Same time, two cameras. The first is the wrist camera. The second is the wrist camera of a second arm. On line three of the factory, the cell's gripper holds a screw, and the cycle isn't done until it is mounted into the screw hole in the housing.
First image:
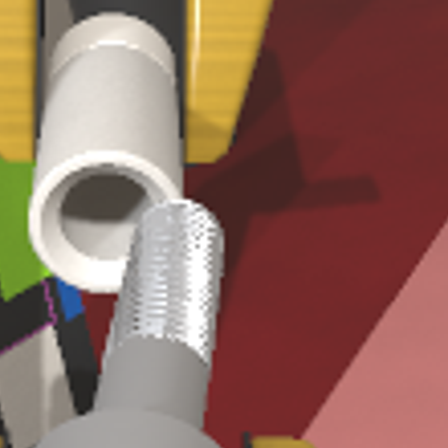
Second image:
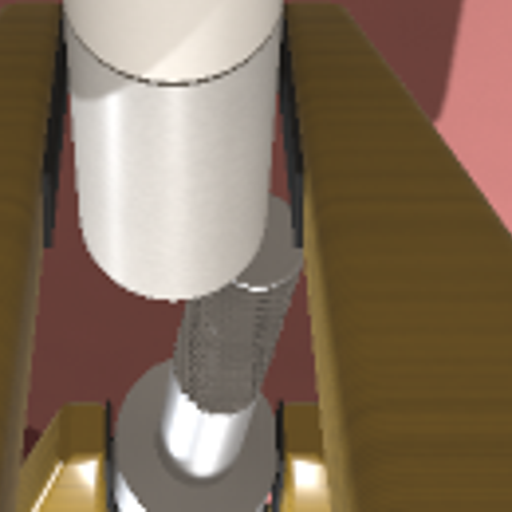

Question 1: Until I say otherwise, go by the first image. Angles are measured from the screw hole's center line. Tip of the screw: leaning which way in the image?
Right

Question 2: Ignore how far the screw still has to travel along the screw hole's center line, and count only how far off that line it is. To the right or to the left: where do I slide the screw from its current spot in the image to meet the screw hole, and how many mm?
To the left, 8 mm
